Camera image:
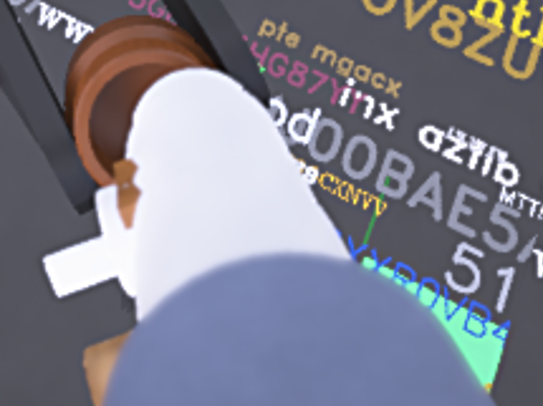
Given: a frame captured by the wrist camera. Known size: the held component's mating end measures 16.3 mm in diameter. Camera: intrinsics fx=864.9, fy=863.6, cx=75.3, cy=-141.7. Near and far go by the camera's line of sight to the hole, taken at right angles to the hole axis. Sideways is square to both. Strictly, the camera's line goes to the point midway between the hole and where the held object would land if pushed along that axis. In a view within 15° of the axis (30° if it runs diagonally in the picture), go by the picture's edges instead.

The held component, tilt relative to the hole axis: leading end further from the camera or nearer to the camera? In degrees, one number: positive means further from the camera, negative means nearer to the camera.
-5.7
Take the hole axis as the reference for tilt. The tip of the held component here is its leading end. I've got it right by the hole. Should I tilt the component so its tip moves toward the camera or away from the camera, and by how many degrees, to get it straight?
Tip away from the camera, 5.7°
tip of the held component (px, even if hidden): (195, 128)
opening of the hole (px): (152, 127)
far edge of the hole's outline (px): (178, 187)
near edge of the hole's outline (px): (126, 68)
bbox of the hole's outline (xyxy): [88, 63, 216, 192]
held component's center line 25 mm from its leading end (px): (225, 226)
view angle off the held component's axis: 23.0°
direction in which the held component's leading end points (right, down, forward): [0.02, -0.08, 1.00]
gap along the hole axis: 5.0 mm
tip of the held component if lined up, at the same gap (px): (156, 138)
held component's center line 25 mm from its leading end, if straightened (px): (232, 196)
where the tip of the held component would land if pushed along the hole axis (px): (190, 118)
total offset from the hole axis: 5.3 mm
